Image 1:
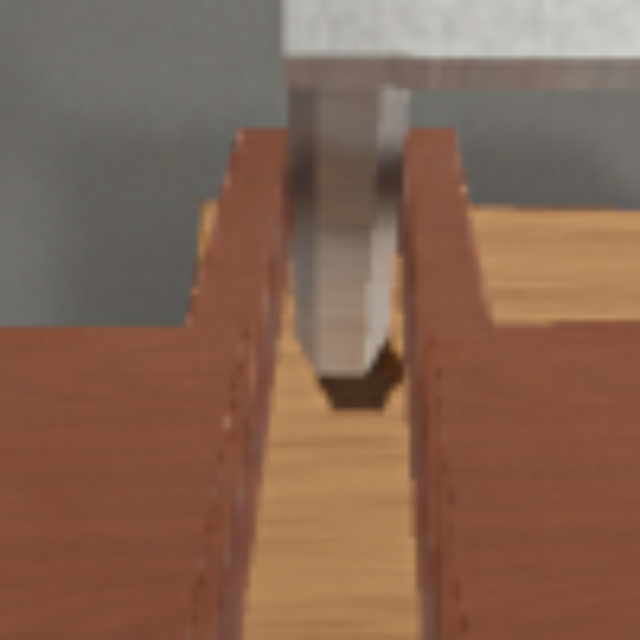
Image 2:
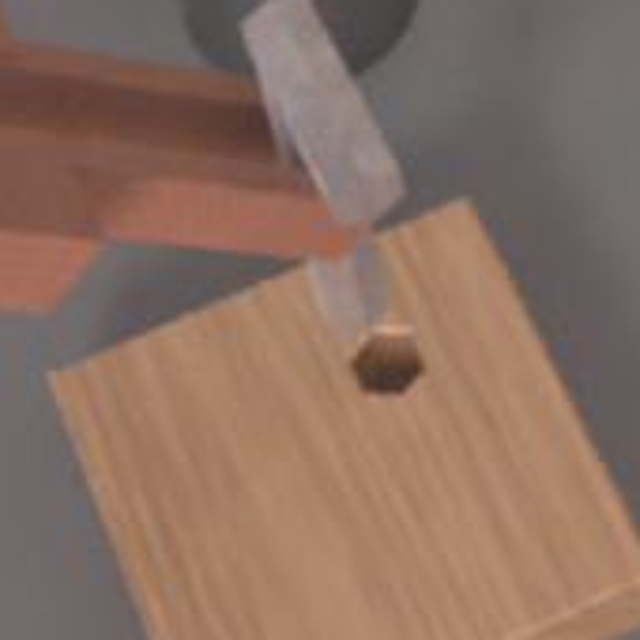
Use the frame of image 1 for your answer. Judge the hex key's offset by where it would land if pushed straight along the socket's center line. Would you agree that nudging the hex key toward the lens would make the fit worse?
Yes

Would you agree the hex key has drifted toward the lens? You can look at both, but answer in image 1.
Yes

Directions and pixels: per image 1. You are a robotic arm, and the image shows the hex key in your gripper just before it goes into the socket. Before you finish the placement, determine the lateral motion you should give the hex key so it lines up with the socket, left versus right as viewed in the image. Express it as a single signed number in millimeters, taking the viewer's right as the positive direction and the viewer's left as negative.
+2 mm

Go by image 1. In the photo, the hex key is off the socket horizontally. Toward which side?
The left side
